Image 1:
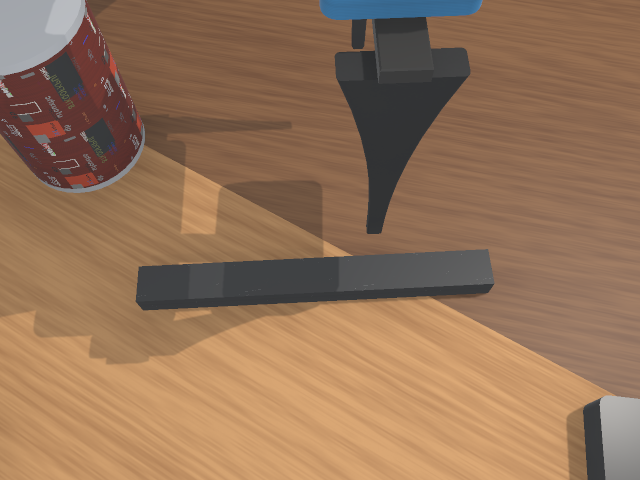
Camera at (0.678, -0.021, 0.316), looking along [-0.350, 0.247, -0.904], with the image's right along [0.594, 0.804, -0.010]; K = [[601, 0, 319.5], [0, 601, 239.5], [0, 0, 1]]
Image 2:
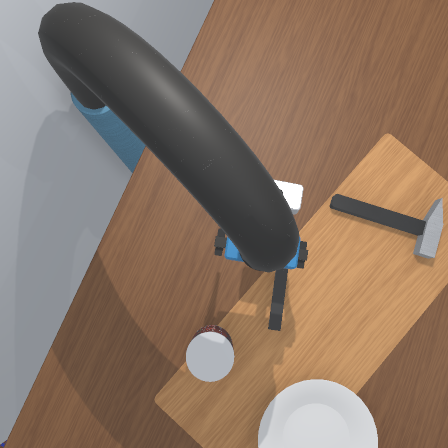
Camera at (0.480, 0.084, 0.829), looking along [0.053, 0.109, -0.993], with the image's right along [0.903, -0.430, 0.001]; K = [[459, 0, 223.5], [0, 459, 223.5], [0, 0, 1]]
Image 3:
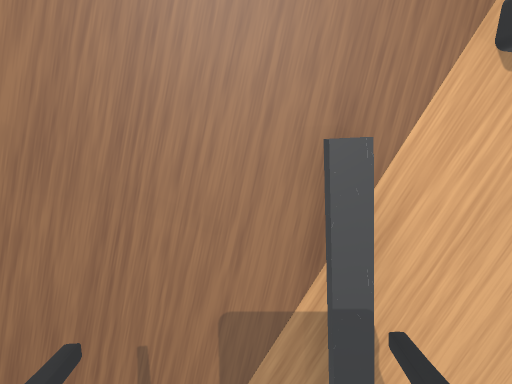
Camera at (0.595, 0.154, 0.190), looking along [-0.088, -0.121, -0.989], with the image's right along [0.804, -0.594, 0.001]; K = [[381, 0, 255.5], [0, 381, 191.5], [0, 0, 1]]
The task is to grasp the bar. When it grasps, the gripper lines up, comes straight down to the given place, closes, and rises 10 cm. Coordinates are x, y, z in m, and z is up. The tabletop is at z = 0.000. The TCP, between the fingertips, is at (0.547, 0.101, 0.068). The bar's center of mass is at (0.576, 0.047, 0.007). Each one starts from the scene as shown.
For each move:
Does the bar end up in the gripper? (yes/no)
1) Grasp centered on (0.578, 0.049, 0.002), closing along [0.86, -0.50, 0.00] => yes
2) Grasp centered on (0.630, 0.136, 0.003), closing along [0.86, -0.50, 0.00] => no
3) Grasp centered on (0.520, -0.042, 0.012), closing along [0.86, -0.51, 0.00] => no
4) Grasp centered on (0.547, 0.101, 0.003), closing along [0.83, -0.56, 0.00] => no
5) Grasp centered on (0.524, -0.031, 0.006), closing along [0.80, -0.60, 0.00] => yes
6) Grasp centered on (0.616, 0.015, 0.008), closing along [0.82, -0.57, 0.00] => no
